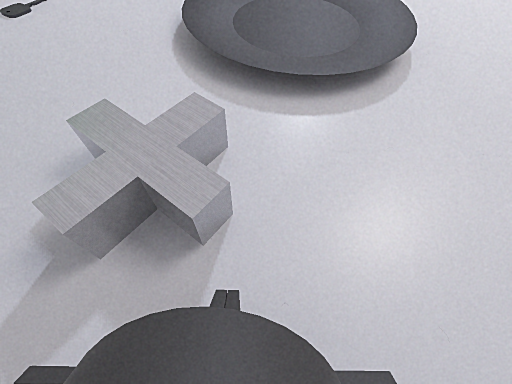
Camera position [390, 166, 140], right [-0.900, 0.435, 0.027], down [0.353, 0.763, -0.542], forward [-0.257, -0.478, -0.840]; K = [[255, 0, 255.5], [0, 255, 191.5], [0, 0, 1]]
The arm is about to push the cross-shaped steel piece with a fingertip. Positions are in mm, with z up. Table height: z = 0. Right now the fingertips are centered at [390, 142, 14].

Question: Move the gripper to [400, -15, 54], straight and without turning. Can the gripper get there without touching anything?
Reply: No.
